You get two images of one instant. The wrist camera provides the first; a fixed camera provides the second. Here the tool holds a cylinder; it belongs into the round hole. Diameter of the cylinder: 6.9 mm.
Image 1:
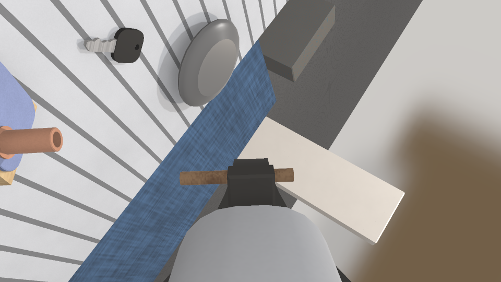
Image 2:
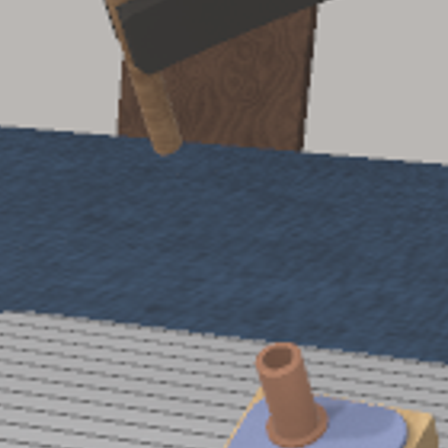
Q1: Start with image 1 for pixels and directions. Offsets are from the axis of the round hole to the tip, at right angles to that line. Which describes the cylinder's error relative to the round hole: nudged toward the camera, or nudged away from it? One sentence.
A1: It's nudged away from the camera.
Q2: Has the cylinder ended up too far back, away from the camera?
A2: Yes
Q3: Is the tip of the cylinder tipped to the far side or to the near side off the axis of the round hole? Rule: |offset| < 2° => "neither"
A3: neither
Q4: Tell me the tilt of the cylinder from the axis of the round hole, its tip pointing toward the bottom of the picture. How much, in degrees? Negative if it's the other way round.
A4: -1
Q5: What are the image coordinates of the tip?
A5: (180, 178)
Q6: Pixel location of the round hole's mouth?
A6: (57, 139)
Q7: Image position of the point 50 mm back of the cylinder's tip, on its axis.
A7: (279, 175)
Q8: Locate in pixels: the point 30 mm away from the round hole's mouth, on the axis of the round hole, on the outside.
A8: (120, 135)
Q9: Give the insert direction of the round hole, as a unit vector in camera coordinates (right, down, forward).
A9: [-1.00, 0.06, 0.00]
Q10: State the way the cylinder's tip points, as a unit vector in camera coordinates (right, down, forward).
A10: [-1.00, 0.03, -0.01]
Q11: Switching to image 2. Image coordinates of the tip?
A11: (167, 145)
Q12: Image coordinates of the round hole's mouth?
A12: (278, 357)
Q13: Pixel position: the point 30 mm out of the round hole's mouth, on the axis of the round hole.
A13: (252, 269)
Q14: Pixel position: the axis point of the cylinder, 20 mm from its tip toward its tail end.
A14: (147, 78)
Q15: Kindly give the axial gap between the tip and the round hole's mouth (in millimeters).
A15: 54.7 mm
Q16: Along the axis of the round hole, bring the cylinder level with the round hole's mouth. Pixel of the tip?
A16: (217, 309)
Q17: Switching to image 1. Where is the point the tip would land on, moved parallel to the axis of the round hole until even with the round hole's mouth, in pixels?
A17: (72, 184)
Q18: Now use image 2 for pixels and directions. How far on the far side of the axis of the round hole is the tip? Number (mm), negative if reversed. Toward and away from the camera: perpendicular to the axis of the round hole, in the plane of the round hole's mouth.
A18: +23.5
